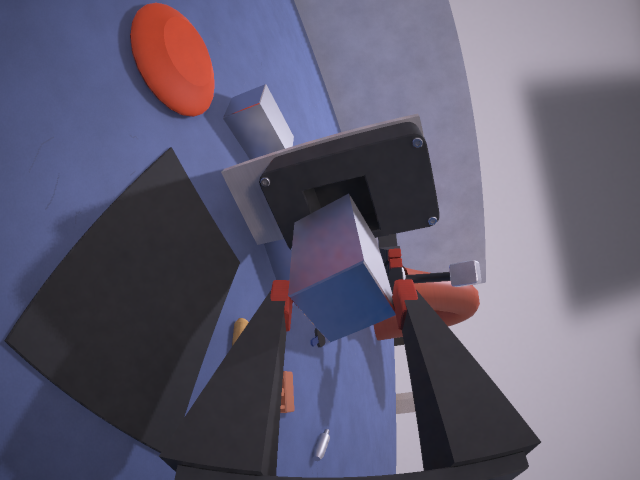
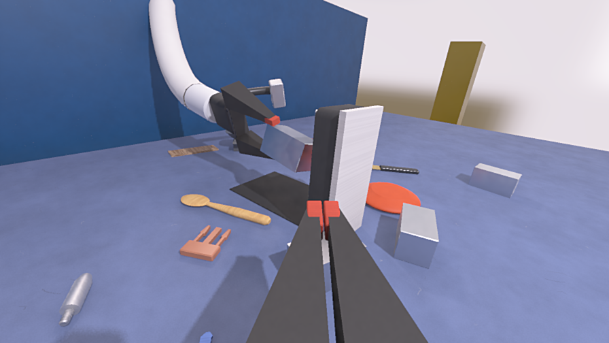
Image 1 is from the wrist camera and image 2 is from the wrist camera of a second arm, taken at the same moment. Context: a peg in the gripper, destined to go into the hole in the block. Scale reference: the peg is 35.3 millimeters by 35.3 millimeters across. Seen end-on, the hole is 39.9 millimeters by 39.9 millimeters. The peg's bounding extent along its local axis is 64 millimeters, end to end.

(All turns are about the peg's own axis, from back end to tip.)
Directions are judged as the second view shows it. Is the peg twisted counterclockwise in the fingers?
No

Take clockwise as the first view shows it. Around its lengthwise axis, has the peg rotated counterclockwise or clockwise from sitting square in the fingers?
Counterclockwise

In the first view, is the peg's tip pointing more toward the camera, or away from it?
Away

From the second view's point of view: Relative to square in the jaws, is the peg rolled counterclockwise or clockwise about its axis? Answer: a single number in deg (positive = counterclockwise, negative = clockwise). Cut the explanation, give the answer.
-30

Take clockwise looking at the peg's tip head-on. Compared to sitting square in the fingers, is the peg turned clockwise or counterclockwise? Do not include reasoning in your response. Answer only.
Clockwise
